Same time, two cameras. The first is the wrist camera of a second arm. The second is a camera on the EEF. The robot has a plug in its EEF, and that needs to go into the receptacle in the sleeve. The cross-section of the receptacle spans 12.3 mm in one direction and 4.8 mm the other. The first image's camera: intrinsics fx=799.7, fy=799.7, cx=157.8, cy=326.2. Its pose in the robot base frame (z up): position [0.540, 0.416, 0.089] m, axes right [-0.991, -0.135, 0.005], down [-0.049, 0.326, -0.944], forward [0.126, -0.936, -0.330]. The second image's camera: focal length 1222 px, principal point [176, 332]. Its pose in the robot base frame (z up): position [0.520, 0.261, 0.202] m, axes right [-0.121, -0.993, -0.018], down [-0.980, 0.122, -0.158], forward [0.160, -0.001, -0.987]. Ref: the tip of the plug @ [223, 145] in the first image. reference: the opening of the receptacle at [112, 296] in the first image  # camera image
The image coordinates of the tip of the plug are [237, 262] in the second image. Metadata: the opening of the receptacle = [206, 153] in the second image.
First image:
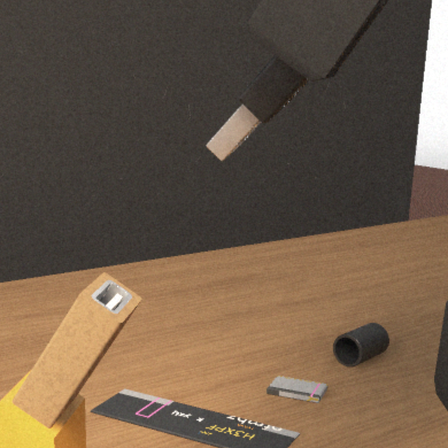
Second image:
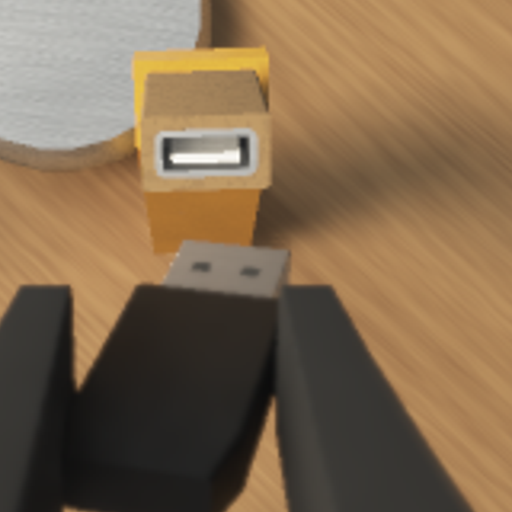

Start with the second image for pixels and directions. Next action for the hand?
Tilt the plug's tail end 15° right and 8° toward the camera, pivoting on its tip. Move the plug 2.3 mm left and 2.0 mm toward the camera. Then guide it straight in.
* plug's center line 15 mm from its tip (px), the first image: [272, 90]
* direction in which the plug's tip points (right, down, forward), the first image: [-0.57, 0.55, 0.61]
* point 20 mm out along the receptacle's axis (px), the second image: [209, 195]
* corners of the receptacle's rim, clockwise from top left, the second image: [161, 138], [249, 135], [250, 168], [162, 171]
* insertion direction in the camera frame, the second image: [0.00, -0.40, 0.92]
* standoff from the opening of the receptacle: 39.6 mm
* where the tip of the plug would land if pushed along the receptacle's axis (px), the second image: [224, 165]
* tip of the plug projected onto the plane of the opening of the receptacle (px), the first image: [122, 297]
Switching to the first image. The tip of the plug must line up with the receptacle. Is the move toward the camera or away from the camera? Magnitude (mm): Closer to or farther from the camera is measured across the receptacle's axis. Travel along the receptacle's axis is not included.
2.4 mm toward
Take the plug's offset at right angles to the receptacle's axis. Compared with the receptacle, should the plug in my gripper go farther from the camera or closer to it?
It should go closer to the camera.
